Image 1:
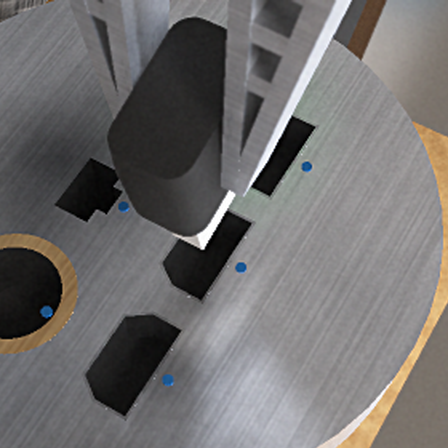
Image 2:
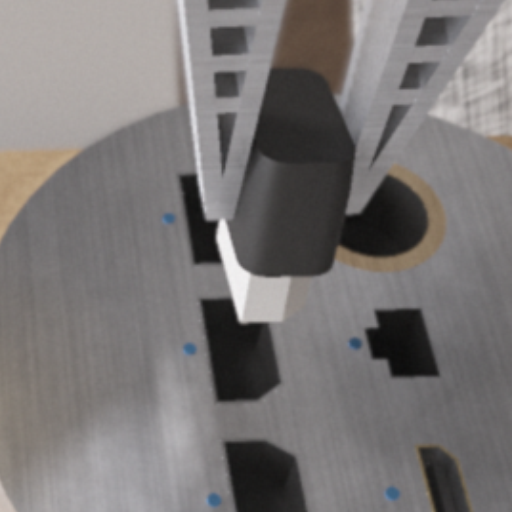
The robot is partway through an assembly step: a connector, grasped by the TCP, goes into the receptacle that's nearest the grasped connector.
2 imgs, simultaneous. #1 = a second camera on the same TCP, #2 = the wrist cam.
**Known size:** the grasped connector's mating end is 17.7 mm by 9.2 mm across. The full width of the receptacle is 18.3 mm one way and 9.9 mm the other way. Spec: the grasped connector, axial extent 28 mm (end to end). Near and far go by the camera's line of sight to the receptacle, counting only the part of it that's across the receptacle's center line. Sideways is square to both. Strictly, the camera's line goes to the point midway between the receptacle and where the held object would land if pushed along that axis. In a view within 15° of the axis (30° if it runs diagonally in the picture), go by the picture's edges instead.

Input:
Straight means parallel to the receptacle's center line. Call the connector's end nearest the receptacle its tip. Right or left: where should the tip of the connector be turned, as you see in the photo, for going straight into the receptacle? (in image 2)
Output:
left

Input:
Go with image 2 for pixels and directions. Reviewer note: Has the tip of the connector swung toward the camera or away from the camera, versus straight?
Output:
The tip has swung 12° toward the camera.

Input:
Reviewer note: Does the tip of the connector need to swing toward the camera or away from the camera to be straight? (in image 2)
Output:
The tip needs to swing 12° away from the camera.

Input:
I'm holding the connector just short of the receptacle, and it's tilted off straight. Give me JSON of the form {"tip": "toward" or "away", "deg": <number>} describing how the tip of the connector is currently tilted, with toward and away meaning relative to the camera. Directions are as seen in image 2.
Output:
{"tip": "toward", "deg": 12}
